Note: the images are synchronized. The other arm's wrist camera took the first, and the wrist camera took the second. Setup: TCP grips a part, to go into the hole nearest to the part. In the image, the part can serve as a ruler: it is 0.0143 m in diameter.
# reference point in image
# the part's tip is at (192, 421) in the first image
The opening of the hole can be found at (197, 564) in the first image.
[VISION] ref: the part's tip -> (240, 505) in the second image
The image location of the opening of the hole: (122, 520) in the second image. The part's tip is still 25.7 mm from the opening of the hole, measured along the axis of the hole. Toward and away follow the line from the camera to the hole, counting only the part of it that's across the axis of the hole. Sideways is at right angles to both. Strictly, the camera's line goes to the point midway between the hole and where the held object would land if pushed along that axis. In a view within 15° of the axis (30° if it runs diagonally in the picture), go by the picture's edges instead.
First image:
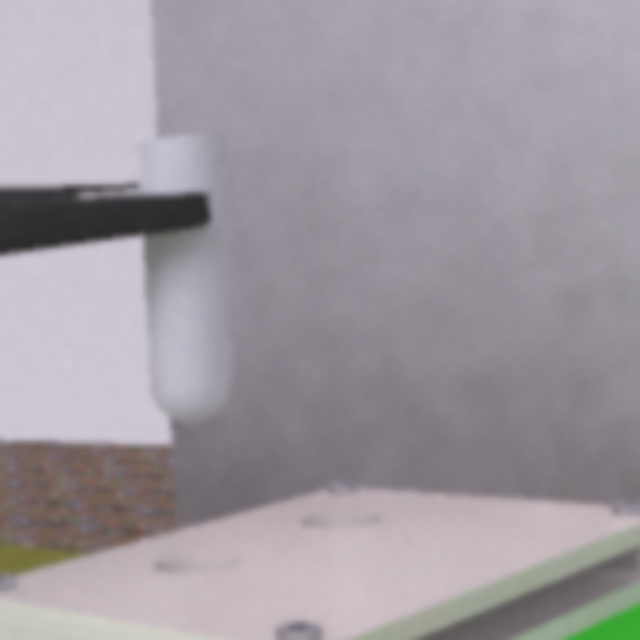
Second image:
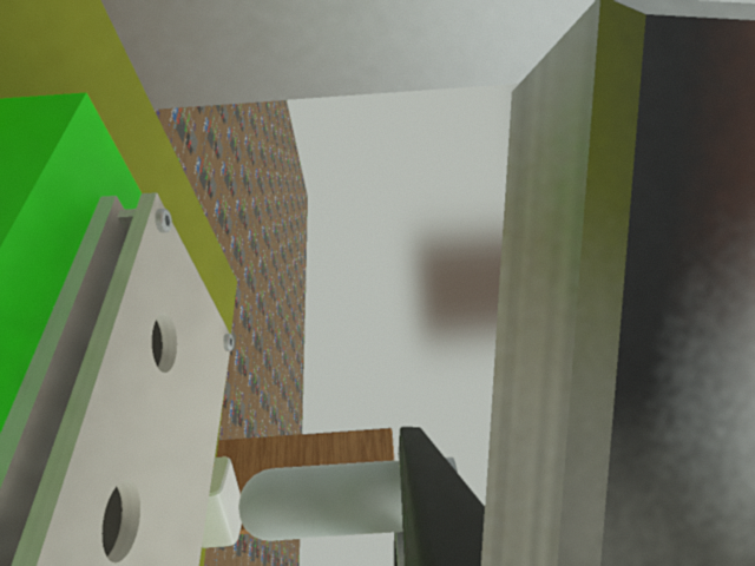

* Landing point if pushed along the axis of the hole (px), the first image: (198, 562)
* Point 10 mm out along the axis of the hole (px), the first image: (195, 510)
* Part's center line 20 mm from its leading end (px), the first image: (187, 306)
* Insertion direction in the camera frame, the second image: [-1.00, 0.07, 0.00]
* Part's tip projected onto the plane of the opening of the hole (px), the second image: (122, 514)
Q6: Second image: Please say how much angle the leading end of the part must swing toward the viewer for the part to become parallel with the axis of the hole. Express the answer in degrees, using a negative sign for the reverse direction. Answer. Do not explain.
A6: -0.2
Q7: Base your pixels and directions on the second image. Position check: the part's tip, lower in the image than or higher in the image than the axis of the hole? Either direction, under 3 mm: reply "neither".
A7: neither
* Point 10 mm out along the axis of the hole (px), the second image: (168, 516)
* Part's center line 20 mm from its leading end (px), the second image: (331, 499)
